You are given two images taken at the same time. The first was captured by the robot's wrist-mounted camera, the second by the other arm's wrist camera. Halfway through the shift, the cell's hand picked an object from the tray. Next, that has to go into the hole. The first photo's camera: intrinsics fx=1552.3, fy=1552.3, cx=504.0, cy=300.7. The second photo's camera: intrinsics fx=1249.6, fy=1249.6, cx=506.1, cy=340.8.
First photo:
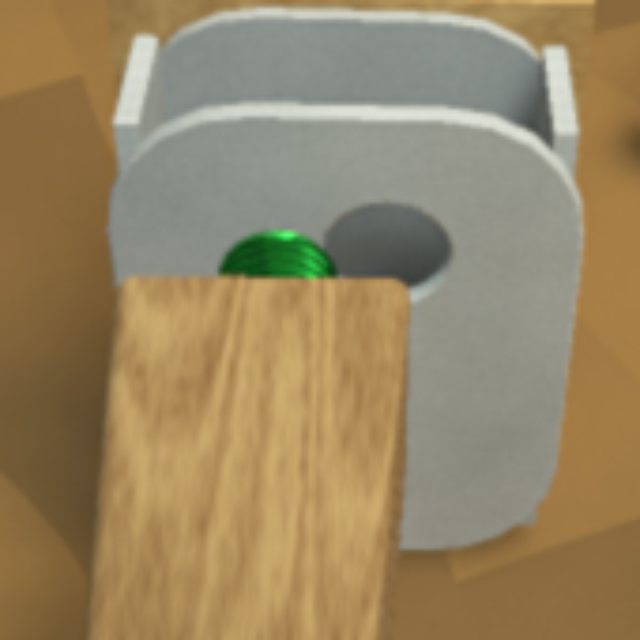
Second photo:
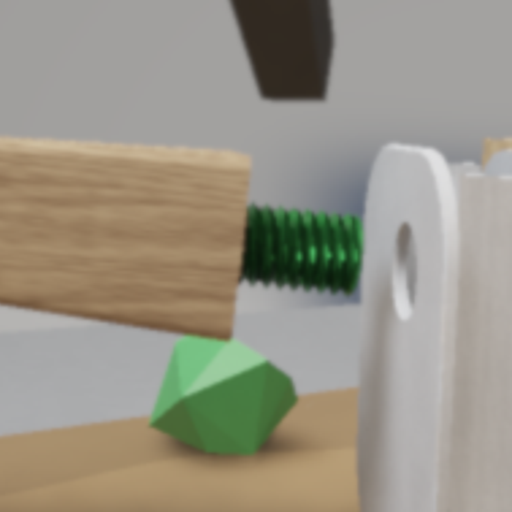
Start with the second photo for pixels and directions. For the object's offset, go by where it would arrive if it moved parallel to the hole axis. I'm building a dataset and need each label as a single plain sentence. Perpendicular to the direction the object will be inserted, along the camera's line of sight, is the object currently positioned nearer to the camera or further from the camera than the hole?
It is positioned further from the camera.
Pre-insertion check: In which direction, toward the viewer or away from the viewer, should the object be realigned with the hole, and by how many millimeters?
Toward the viewer, 13.6 mm
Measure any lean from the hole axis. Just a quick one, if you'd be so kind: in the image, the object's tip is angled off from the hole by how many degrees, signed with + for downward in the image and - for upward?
+5°
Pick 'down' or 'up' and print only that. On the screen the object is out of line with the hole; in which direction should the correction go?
down
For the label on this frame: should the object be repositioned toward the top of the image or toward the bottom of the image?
Bottom
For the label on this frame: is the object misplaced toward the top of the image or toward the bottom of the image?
Top
